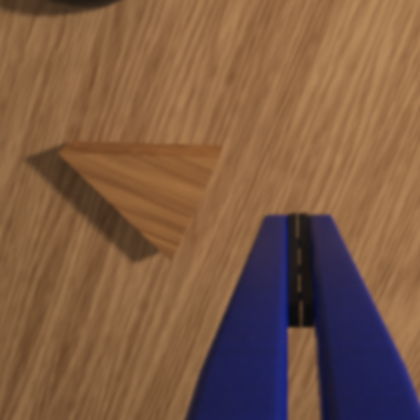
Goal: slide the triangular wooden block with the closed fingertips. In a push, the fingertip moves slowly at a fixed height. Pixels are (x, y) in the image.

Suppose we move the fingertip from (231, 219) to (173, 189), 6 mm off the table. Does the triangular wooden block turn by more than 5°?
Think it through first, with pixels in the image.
In the image, it goes mostly left.
The center of mass is at (153, 184).
The push's line passes through the center of mass.
Pushing left, through the center of mass, slides it with almost no turn.
Answer: No.
